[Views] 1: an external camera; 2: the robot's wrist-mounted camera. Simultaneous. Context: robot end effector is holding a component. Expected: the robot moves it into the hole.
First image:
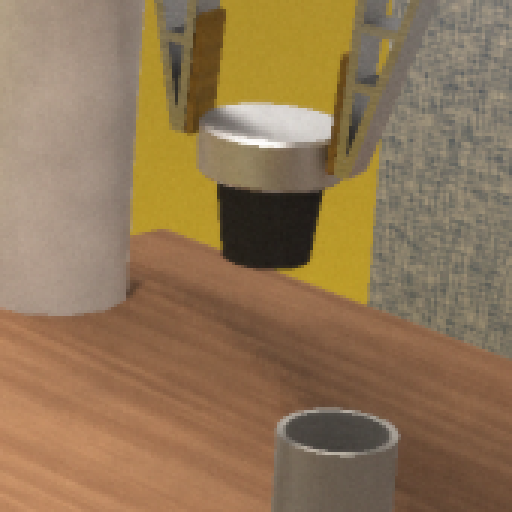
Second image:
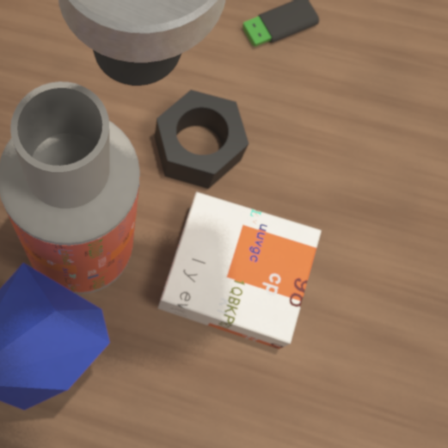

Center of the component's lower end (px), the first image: (266, 255)
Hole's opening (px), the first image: (337, 431)
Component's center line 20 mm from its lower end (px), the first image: (270, 175)
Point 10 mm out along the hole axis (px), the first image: (340, 393)
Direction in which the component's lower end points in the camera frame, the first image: [-0.10, 0.93, 0.36]
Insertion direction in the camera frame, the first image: [-0.10, 0.93, 0.36]
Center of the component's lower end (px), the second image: (137, 46)
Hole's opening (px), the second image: (59, 126)
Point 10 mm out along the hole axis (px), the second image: (57, 110)
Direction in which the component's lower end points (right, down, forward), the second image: [0.06, 0.28, 0.96]
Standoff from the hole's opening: 40.8 mm
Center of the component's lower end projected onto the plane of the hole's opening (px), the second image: (132, 122)
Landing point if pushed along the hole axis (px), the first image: (256, 412)
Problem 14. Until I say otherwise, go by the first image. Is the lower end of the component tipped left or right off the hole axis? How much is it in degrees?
0 deg
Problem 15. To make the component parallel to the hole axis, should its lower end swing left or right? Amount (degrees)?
0 deg
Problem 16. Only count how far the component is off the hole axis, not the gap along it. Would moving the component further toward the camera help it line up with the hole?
Yes
